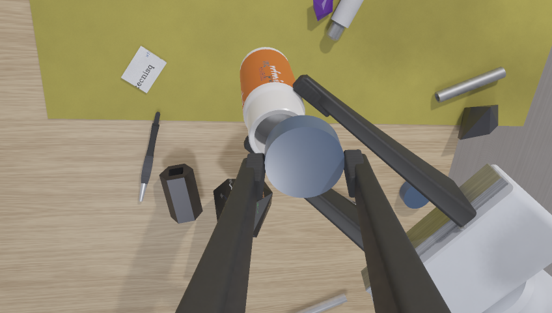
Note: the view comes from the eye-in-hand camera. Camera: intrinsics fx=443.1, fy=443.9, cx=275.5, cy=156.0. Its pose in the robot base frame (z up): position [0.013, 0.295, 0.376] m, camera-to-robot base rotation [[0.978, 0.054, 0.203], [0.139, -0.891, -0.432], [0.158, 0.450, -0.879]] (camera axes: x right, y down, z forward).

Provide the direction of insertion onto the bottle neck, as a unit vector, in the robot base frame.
[0.05, 0.08, -1.00]

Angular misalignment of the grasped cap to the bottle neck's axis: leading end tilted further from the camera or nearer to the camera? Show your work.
If it were straight, the grasped cap would be seen about 32° from end-on
It's seen about 27° from end-on
Its back end leans 32 - 27 = 5° nearer to the camera, so its leading end points further from the camera
Answer: Further

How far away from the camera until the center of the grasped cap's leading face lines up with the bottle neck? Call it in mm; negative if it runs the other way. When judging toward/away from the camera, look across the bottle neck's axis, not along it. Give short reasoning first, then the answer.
Leading end at (302, 149), bottle neck at (279, 136)
Gap along the axis ≈ 11.7 mm
Pushed straight on, it lands at (298, 136)
Its miss has a component of 4.6 px further from the camera
Scale that way ≈ 2.01 px/mm
Offset = 4.6 / 2.01 = 2.3 mm
Answer: -2.3

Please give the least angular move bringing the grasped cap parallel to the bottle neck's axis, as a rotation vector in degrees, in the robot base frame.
[3, 5, 1]

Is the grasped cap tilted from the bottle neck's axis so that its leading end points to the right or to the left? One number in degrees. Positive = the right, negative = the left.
3

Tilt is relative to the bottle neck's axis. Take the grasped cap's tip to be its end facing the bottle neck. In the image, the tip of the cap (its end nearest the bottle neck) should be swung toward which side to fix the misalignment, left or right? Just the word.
left
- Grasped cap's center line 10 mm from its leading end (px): (304, 161)
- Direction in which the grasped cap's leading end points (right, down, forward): [-0.02, -0.46, 0.89]
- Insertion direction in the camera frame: [-0.10, -0.51, 0.85]
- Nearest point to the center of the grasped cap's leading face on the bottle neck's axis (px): (282, 150)
